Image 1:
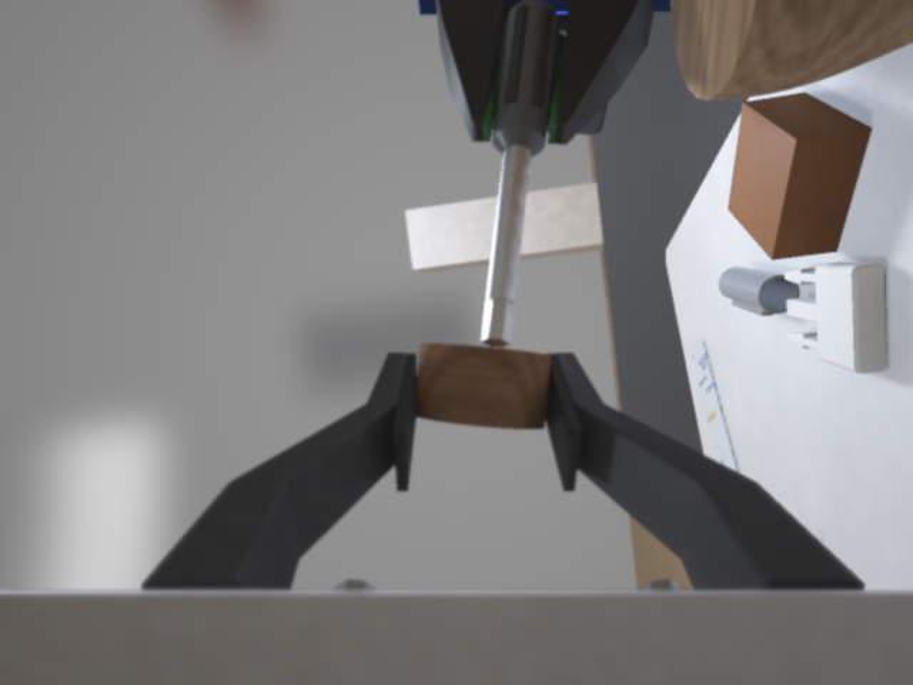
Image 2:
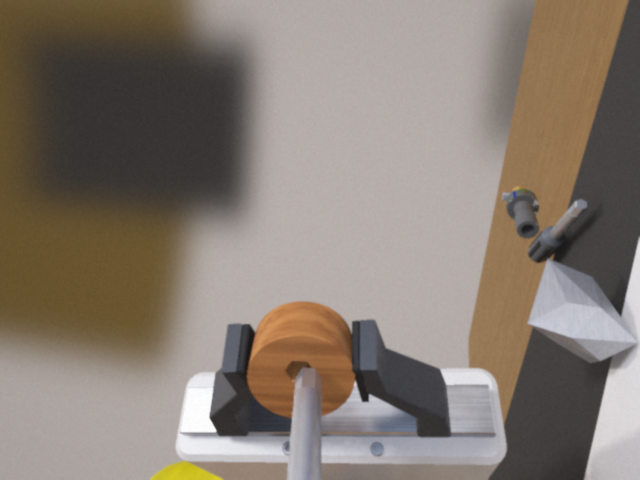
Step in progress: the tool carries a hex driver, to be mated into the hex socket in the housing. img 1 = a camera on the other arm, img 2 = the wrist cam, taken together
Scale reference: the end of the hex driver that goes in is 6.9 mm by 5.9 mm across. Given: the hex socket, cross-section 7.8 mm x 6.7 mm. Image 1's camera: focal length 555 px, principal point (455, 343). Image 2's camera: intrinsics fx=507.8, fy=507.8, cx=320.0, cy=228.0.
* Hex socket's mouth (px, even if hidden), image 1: (483, 351)
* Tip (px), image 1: (495, 343)
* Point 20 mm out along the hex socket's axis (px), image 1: (491, 266)
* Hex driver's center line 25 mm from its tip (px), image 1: (507, 245)
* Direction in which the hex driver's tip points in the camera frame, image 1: [-0.13, 0.96, -0.25]
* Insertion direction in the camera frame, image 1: [-0.09, 0.99, -0.06]
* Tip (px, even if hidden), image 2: (308, 377)
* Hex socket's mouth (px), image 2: (299, 371)
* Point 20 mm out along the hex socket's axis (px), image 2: (294, 430)
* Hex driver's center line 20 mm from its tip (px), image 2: (306, 423)
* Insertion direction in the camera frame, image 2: [0.02, -0.43, 0.90]
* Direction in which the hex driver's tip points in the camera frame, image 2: [0.00, -0.25, 0.97]
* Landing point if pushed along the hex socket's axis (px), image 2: (308, 372)
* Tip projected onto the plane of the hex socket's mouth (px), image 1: (495, 352)
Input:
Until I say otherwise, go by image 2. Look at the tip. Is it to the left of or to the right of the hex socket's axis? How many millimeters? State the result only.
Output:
3 mm right
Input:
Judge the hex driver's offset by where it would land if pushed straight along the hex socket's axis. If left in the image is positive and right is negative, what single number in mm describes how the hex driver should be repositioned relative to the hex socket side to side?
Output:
+3 mm
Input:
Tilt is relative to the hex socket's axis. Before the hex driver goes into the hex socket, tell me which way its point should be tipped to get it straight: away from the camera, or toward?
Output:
Toward
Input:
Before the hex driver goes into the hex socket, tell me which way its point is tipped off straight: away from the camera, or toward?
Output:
Away
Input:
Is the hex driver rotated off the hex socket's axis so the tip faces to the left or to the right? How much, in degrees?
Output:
0°
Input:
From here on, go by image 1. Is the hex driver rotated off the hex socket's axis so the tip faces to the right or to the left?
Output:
Left
